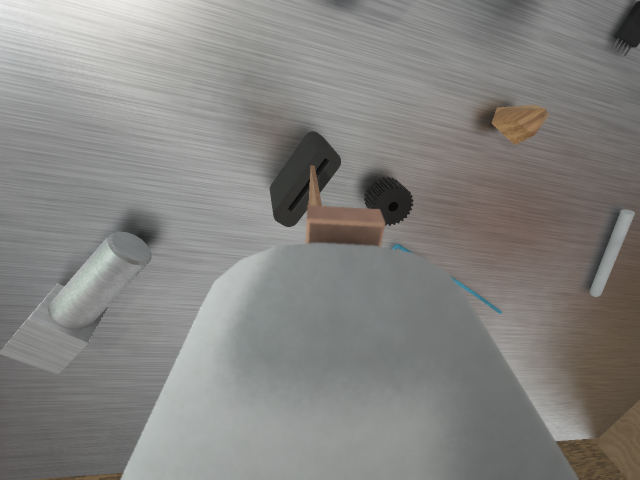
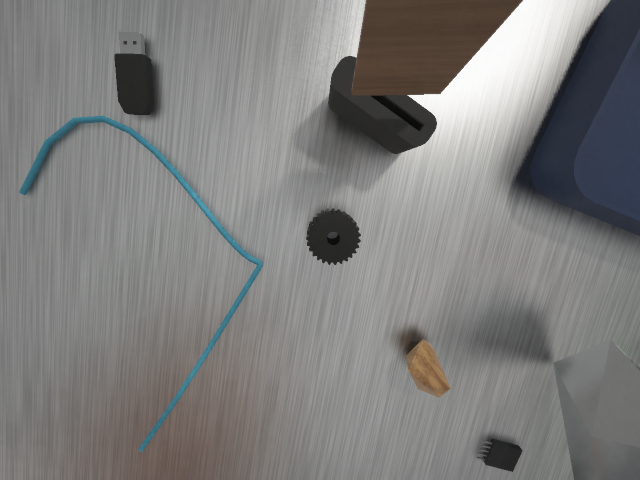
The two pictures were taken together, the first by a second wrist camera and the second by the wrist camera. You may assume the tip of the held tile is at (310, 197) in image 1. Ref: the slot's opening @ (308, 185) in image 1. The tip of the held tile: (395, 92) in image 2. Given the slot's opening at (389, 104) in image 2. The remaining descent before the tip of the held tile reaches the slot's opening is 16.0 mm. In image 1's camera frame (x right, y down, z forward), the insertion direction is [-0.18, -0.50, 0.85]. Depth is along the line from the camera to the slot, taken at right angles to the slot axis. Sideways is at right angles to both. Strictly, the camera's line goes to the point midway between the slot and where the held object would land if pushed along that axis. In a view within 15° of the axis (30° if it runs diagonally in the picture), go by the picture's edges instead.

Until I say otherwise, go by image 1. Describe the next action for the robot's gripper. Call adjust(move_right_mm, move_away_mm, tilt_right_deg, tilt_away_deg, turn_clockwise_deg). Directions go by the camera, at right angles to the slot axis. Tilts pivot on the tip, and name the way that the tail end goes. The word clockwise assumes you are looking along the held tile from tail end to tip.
adjust(1.3, -0.3, 6, 0, 34)
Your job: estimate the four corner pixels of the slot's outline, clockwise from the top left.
(325, 158), (329, 161), (292, 211), (288, 209)
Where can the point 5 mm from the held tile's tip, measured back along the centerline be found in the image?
(311, 201)
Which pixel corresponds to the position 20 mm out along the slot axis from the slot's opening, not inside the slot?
(313, 198)
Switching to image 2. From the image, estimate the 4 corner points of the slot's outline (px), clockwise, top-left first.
(357, 77), (423, 125), (419, 131), (353, 83)
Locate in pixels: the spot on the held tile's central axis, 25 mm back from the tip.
(409, 64)
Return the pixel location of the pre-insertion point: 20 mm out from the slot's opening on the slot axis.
(399, 92)
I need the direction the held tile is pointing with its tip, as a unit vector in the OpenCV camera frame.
[0.04, -0.07, 1.00]
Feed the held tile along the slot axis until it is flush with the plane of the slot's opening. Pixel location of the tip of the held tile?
(387, 102)
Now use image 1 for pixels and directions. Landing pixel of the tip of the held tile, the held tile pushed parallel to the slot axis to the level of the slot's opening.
(306, 187)
